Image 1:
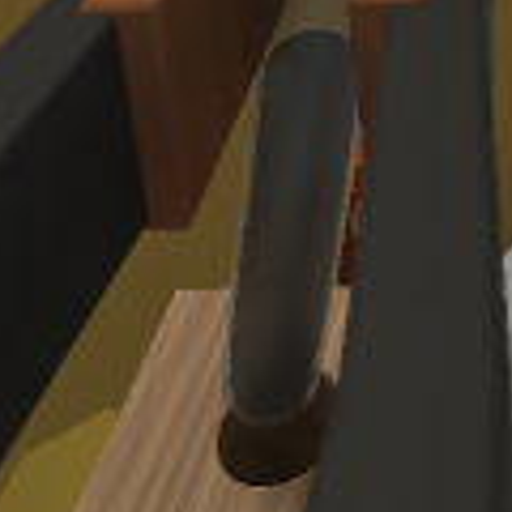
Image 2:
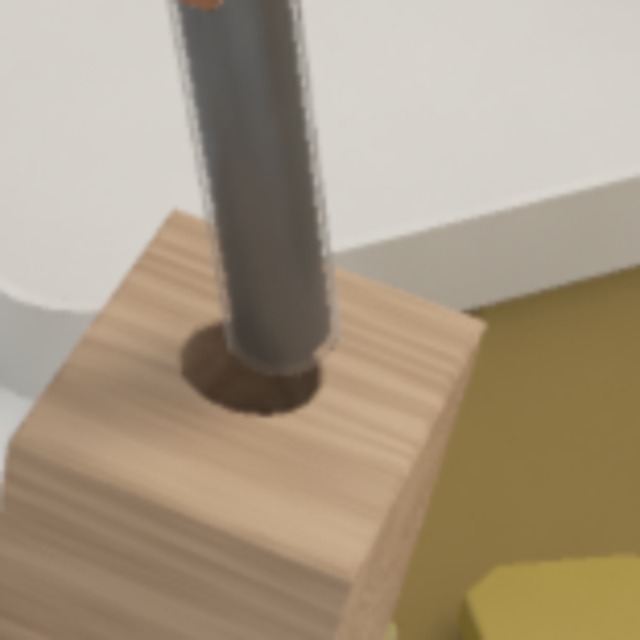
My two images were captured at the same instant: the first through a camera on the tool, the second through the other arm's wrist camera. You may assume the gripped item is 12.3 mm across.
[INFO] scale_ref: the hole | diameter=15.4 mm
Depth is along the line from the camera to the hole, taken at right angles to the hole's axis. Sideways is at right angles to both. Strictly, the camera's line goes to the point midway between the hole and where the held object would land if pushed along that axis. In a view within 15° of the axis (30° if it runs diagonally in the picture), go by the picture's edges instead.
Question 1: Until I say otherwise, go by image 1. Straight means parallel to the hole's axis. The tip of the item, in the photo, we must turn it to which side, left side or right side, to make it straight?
right
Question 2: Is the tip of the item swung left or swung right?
It's swung left.
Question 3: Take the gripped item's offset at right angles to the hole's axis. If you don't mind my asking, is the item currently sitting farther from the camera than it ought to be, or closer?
farther
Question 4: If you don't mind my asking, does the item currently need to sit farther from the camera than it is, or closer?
closer
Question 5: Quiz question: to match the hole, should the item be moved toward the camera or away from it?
Toward it
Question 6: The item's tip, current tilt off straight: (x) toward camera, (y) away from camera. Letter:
y
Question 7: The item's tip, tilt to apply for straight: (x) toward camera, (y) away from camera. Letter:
x
